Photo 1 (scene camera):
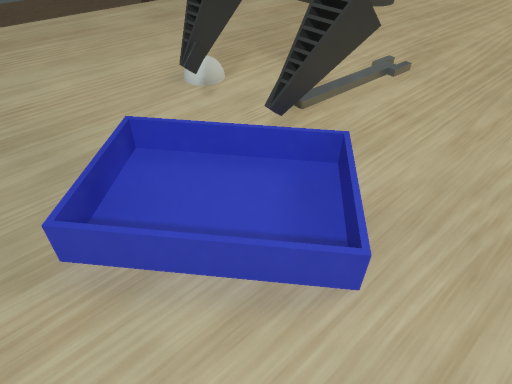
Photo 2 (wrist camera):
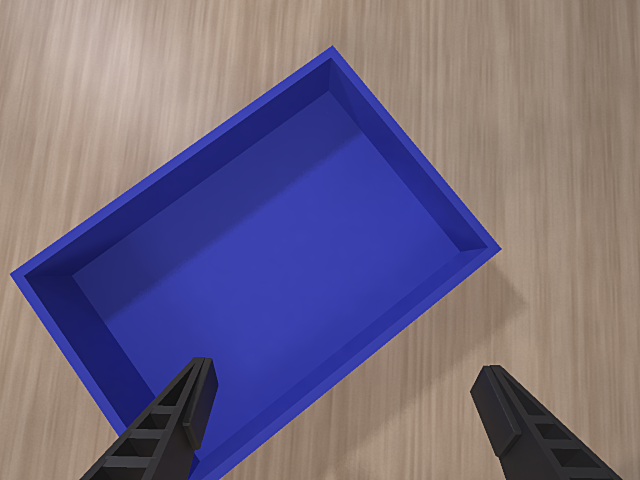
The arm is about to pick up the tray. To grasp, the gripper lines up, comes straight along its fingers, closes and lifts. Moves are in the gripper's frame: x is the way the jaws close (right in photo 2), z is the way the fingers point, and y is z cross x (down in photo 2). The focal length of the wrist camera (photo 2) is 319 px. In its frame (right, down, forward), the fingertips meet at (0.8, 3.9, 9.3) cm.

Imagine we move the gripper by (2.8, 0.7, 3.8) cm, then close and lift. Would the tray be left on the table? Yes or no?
Yes

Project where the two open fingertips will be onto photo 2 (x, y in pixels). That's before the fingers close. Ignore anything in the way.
(313, 298) and (500, 304)

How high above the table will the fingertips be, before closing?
2.4 cm

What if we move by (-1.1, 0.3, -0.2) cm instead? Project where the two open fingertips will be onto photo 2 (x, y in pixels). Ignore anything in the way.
(177, 383) and (438, 390)

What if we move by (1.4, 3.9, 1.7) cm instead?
(277, 391) and (464, 396)
